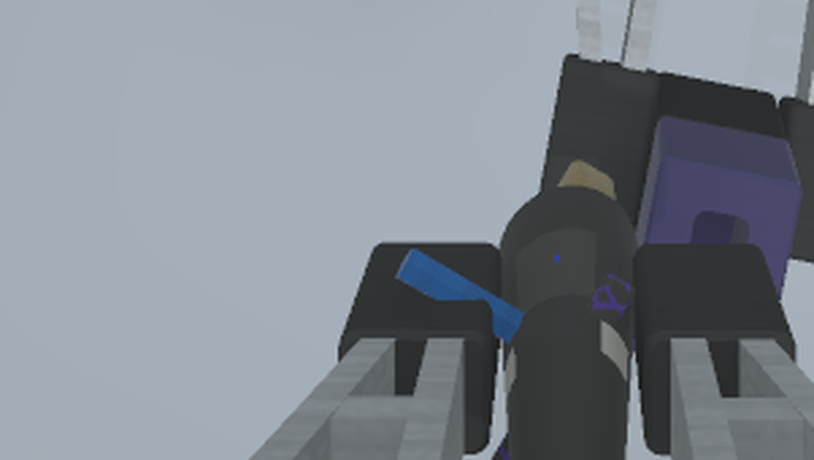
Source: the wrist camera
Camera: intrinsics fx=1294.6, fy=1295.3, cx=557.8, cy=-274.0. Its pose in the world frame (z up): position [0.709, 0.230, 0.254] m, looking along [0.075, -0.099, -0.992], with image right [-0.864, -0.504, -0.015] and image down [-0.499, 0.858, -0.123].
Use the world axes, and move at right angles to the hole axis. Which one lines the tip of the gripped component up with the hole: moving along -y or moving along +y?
-y
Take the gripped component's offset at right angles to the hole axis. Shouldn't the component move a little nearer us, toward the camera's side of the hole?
No
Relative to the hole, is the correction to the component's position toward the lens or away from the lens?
Away from the lens
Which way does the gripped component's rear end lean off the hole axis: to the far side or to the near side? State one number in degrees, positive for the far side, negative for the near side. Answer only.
-4
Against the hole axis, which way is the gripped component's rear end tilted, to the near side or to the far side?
Near side
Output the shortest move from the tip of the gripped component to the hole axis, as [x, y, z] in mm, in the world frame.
[-14.3, -2.3, -0.4]
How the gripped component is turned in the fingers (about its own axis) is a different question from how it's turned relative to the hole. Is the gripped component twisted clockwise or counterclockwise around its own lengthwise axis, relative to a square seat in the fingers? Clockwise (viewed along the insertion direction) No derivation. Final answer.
Clockwise
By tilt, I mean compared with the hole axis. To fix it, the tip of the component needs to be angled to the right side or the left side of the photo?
It needs to be angled to the right side.
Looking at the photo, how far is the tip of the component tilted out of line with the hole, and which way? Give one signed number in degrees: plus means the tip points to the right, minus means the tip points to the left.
-3°
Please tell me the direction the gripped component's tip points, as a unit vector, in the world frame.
[0.08, -0.12, -0.99]
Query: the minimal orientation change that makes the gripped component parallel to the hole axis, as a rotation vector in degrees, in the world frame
[-5, 1, 0]
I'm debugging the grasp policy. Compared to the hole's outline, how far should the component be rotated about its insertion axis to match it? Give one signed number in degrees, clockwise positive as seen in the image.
-20°
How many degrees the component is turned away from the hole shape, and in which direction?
20° clockwise
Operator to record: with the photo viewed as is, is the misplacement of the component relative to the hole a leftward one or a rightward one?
Leftward
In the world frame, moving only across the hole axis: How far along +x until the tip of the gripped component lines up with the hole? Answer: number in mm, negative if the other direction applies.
-14.3
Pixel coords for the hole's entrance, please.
[713, 270]
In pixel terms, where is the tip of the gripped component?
[567, 215]
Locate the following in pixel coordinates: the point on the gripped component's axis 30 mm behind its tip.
[567, 384]
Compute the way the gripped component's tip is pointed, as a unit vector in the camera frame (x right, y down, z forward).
[0.01, -0.02, 1.00]
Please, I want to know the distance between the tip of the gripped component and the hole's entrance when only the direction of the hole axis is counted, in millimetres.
0.6 mm
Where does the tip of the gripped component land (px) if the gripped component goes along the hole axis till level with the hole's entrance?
[567, 212]
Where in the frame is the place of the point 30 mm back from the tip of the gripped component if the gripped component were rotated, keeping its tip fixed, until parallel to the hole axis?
[544, 410]
